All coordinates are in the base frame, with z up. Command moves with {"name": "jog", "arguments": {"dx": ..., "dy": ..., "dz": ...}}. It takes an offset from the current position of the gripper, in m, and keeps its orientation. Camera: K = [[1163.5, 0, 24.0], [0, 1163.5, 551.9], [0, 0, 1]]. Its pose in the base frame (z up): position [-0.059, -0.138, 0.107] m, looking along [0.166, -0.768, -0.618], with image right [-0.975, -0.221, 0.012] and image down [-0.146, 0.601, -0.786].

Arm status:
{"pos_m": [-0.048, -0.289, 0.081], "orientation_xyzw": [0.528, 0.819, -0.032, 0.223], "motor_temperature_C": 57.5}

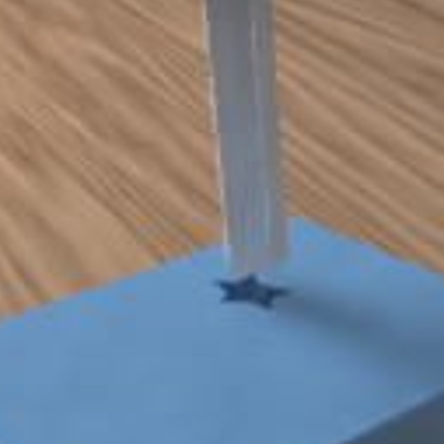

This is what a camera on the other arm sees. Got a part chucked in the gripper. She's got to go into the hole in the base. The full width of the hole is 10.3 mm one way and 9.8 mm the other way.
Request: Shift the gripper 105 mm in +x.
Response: {"name": "jog", "arguments": {"dx": 0.105, "dy": 0.000, "dz": 0.000}}
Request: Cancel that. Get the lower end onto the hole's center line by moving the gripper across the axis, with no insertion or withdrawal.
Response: {"name": "jog", "arguments": {"dx": 0.000, "dy": 0.002, "dz": 0.000}}
